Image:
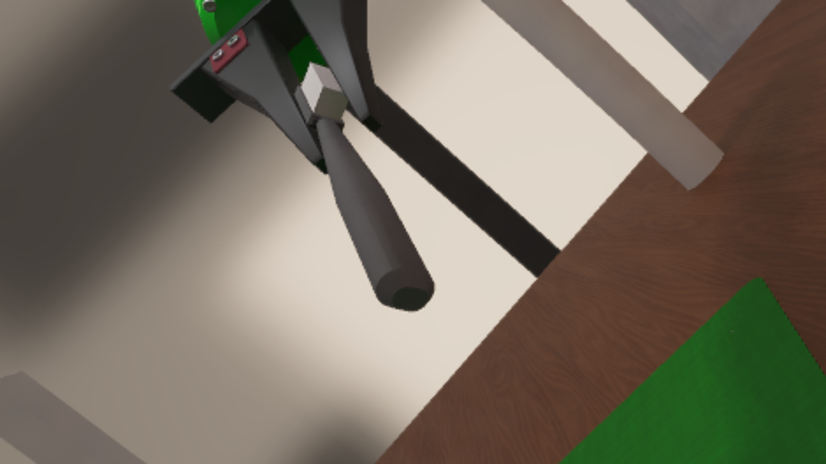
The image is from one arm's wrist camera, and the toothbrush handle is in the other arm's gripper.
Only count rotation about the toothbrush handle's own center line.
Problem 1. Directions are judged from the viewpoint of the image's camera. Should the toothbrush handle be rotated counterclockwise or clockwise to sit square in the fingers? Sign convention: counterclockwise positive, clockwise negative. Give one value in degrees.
-26.4
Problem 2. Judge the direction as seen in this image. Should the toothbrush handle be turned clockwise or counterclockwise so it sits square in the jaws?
Clockwise
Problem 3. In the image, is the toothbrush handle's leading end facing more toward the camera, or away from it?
Toward
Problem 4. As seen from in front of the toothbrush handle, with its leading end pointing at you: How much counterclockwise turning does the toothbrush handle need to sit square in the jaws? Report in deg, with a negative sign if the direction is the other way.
-26.4
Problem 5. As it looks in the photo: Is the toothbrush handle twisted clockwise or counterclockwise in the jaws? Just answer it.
Counterclockwise
